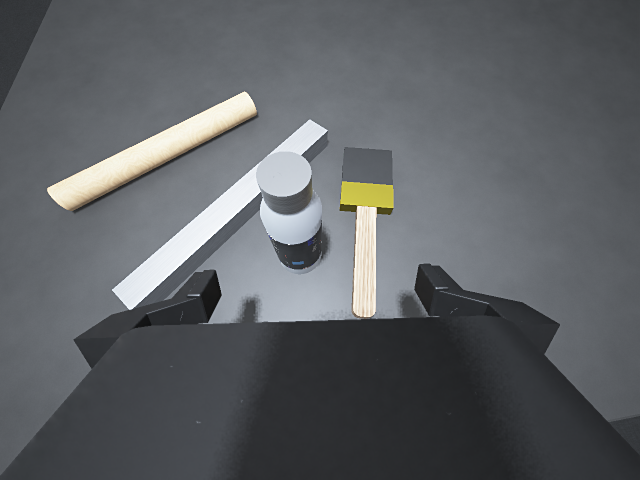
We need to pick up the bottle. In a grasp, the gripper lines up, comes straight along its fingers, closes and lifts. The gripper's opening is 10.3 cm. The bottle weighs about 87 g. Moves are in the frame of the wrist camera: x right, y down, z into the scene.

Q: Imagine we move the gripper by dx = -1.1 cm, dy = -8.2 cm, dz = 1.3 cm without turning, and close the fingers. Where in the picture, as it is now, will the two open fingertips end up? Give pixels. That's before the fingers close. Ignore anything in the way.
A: (209, 136) and (388, 132)

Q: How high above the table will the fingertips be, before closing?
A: 11.1 cm

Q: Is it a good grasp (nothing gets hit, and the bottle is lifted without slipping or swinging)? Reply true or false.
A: false

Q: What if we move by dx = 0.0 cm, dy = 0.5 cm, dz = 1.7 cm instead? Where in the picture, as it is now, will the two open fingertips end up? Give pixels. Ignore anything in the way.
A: (230, 286) and (405, 281)

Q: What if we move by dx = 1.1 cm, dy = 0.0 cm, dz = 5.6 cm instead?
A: (264, 269) and (402, 265)
